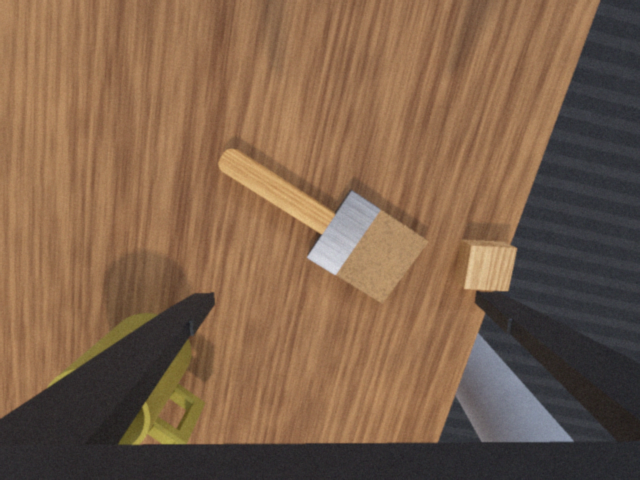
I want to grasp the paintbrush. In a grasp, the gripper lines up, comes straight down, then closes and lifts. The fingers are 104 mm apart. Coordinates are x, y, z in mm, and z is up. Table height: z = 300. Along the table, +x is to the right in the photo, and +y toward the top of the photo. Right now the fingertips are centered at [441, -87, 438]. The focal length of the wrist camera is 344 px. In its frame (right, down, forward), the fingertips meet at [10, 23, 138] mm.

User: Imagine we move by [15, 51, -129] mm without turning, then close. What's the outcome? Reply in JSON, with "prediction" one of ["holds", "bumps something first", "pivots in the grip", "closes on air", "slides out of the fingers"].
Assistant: {"prediction": "closes on air"}

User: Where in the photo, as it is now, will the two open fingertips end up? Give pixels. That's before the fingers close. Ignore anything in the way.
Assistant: [281, 160] and [424, 159]
